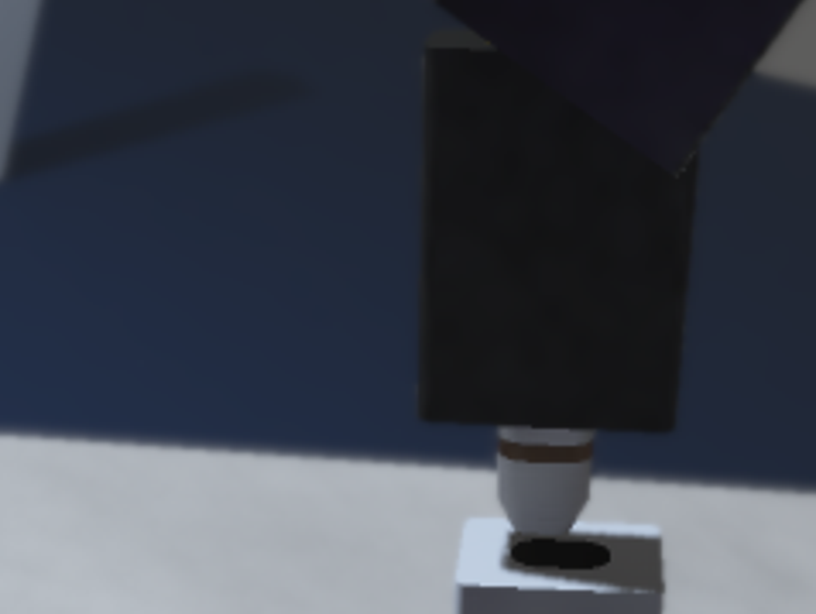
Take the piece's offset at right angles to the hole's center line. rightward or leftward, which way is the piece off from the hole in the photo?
leftward
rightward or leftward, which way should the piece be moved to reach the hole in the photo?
rightward
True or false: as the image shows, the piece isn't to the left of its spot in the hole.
False
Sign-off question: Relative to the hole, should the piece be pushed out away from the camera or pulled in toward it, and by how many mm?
In toward the camera, 1.8 mm
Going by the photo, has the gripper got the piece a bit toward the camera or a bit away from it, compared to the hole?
A bit away from the camera, 1.8 mm.
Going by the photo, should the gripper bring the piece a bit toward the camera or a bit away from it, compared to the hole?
A bit toward the camera, 1.8 mm.
